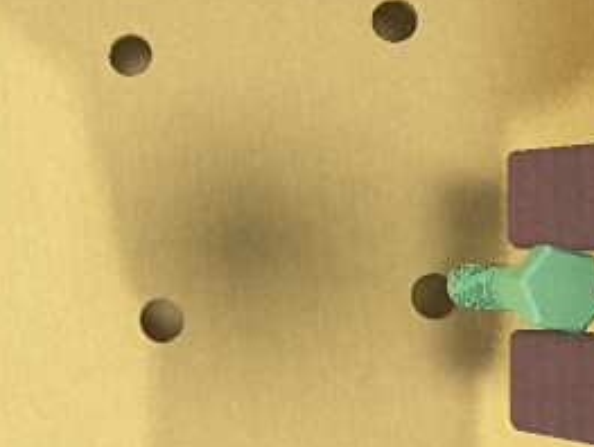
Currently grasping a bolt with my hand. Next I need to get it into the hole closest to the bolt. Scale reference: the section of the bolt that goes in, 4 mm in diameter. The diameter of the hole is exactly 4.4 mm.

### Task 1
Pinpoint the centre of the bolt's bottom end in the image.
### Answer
(467, 285)
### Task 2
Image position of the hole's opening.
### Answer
(435, 296)
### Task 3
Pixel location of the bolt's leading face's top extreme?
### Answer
(466, 263)
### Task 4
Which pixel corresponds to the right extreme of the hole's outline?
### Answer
(459, 296)
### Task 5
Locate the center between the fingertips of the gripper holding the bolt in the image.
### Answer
(540, 289)
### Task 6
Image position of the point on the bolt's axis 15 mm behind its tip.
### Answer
(546, 288)
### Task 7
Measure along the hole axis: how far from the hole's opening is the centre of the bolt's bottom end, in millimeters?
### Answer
Can't tell exactly when looking along the axis: probably 0 to 6 mm. A side view would settle it.
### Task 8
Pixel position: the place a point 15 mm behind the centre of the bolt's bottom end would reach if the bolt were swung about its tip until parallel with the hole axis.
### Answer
(503, 292)
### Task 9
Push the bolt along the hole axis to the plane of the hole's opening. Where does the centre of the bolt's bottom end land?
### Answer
(460, 284)
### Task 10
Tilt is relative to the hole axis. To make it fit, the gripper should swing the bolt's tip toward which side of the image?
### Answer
Right
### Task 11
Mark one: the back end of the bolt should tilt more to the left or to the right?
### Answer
left
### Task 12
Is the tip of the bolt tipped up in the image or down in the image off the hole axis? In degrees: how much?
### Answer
Down, 1 degree
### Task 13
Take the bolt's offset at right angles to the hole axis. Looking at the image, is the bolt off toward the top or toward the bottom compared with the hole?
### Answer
It's off toward the top of the image.
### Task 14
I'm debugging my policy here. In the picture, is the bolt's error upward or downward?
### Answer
Upward
